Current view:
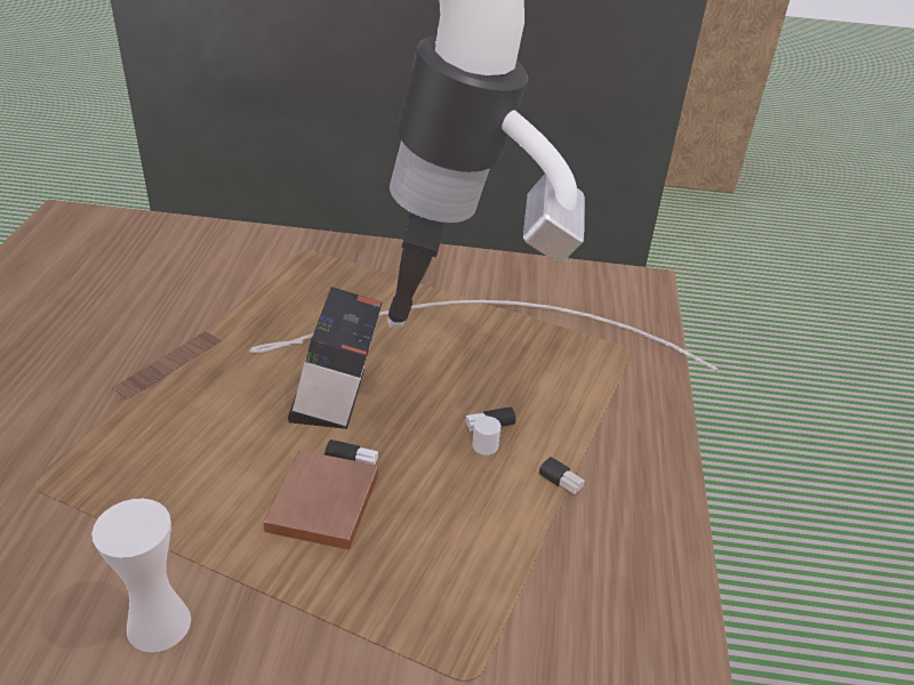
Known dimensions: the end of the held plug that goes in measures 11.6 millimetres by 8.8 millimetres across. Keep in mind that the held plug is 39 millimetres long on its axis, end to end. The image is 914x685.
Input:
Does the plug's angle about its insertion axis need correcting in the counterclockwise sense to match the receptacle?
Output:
No.
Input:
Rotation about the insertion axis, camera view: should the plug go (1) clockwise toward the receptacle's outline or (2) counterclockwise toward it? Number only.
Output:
1
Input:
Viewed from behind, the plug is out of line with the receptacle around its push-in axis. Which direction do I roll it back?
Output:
Clockwise
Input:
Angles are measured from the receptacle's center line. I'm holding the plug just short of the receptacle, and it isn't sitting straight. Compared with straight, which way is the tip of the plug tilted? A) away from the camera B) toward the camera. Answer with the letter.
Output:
A
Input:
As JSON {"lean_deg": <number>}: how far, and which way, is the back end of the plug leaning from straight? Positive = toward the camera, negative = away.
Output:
{"lean_deg": 26}
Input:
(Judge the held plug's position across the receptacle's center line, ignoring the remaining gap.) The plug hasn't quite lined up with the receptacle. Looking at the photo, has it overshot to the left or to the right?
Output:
It has overshot to the right.
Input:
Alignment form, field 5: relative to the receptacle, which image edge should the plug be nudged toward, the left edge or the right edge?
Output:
Left edge
